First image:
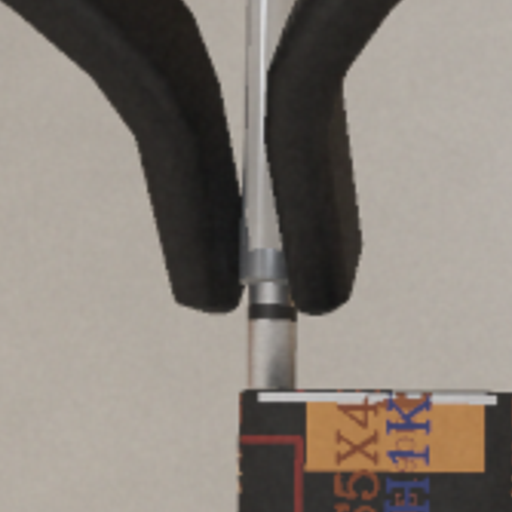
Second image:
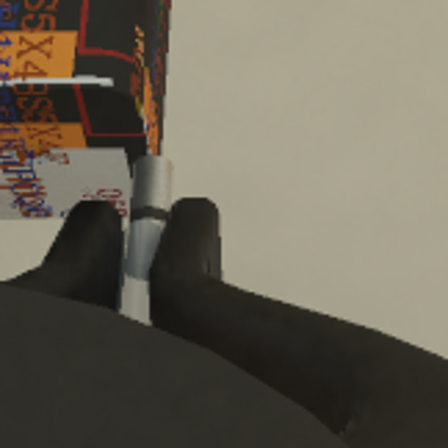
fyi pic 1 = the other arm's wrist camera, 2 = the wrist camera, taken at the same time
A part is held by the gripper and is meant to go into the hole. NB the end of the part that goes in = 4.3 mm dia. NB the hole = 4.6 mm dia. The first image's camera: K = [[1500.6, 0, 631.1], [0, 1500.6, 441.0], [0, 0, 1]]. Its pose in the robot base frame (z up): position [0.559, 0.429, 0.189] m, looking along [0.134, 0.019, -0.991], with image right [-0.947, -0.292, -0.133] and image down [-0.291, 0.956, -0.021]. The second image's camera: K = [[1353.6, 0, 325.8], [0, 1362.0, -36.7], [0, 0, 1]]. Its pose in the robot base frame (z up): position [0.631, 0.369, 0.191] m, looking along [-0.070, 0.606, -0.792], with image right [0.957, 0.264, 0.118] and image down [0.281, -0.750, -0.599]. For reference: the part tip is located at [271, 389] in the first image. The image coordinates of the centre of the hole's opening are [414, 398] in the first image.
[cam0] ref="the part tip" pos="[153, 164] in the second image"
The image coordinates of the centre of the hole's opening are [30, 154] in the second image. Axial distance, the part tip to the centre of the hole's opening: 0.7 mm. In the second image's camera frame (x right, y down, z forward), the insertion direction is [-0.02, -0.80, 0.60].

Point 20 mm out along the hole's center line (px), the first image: [418, 174]
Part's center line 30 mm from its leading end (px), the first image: [277, 56]
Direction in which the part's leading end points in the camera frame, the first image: [-0.01, 1.00, -0.02]
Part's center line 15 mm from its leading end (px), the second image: [144, 296]
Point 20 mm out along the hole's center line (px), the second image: [7, 334]
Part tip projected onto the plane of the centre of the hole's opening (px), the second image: [153, 158]
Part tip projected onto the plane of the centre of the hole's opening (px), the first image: [270, 397]

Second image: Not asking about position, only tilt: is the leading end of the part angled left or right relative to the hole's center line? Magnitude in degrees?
0 degrees

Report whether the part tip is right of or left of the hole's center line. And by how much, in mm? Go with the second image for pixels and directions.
Right, 13 mm

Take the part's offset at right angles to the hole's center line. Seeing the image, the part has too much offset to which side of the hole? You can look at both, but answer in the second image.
The right

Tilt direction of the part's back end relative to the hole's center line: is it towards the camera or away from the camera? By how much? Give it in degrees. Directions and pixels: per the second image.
0 degrees

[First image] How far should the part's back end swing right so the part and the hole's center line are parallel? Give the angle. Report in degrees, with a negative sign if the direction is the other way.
0
